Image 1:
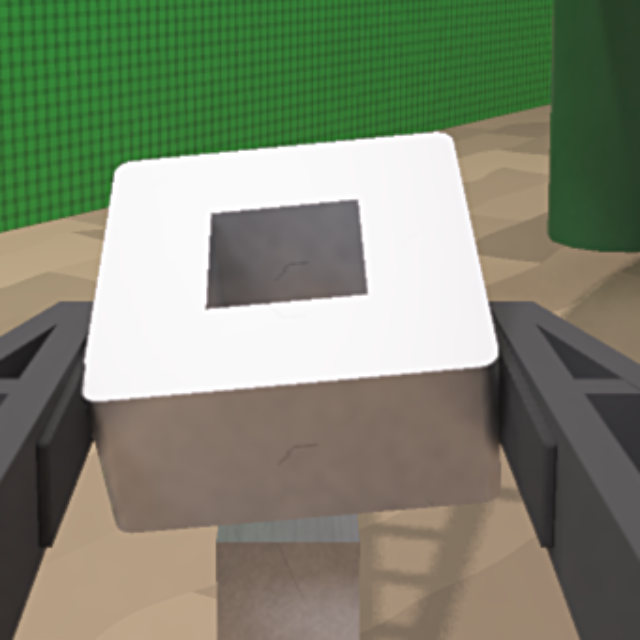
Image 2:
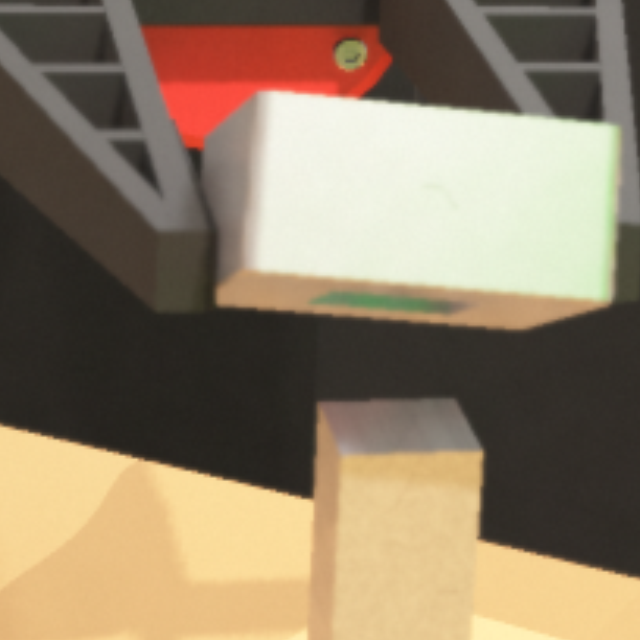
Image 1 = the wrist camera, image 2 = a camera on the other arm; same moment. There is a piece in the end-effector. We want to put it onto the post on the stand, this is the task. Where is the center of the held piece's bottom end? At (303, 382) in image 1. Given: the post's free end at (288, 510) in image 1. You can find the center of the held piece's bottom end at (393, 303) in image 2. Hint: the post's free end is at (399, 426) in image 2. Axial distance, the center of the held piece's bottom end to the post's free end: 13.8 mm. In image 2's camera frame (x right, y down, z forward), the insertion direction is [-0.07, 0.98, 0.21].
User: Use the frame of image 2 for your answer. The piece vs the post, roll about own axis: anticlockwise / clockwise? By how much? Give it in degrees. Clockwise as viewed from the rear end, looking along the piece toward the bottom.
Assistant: 0°
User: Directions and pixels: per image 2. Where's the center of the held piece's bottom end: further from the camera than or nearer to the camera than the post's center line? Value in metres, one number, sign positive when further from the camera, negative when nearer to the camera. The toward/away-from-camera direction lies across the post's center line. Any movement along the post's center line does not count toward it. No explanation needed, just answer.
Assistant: -0.001
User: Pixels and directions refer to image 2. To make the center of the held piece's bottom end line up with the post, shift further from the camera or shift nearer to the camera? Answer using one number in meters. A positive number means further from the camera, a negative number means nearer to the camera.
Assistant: 0.001
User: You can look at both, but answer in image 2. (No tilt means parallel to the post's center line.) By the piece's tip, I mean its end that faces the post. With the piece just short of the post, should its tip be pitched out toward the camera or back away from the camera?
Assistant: Back away from the camera
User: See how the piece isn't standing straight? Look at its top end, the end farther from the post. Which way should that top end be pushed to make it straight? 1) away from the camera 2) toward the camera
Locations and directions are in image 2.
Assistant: 2
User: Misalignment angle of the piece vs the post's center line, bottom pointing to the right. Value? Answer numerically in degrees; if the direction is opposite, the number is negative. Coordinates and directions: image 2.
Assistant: -1
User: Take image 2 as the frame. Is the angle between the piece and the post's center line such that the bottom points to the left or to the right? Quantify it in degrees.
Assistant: Left, 1°
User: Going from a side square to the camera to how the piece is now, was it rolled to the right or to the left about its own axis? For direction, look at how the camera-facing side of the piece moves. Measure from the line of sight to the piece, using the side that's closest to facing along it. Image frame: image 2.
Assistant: Right
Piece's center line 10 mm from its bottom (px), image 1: (293, 310)
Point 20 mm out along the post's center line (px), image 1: (288, 328)
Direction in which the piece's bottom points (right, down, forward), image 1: [0.10, 0.83, 0.54]
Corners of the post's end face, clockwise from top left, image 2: (318, 402), (454, 398), (482, 450), (341, 455)
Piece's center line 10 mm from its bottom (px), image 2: (400, 205)
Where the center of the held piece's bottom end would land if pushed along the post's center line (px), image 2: (386, 430)
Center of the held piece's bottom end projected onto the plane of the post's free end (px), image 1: (302, 506)
